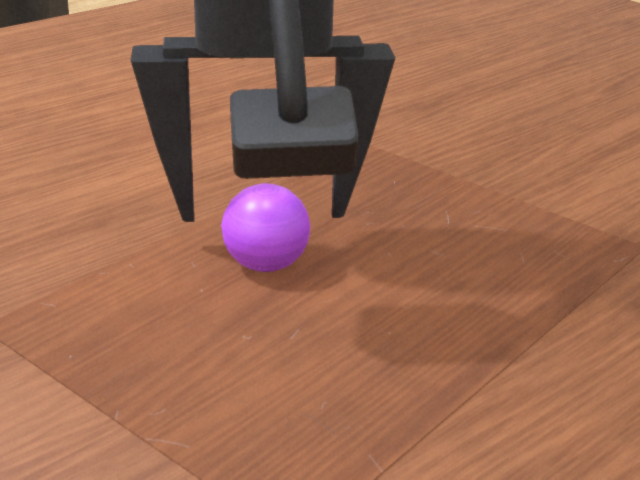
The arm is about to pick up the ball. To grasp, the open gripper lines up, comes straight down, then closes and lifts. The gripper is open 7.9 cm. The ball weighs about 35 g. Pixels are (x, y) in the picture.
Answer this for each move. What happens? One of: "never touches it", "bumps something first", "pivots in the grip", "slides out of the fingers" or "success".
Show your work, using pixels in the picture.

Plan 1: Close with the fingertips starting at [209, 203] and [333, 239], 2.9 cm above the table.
Way in: clear.
The fingers overlap it by 2.0 cm from their tips.
Width at the pads: 4.6 cm
Once gripped, the pads press on it about 10° from head-on.
Weight: about 35 g
Center of mass: [266, 227], 0.1 cm horizontally from the middle of where it's gripped
The pads can hold that.
Answer: success
